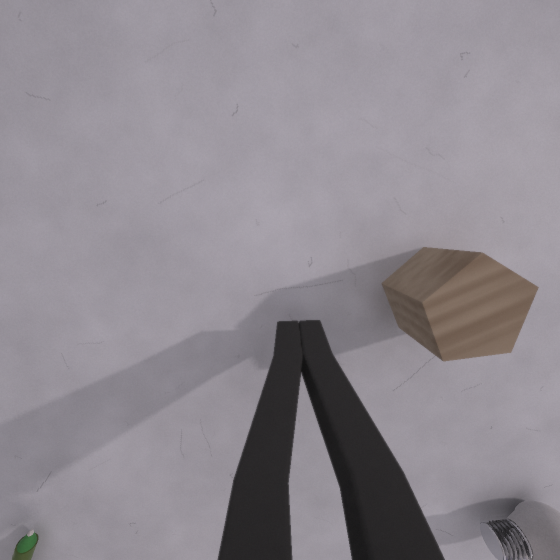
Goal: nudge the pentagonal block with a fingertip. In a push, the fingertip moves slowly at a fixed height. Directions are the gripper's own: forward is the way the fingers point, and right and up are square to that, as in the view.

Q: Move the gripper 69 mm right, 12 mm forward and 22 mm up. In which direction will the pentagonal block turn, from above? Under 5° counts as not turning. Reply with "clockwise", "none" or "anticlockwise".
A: clockwise

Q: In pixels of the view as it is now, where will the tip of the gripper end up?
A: (445, 277)

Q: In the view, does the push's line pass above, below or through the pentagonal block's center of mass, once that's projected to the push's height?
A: Above it

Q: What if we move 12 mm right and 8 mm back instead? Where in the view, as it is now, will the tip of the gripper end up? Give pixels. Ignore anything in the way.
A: (324, 344)

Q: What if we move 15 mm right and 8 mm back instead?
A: (332, 344)

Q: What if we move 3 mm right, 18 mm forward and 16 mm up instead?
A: (302, 282)

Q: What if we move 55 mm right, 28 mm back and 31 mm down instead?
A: (415, 415)

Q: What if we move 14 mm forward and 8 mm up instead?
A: (295, 301)
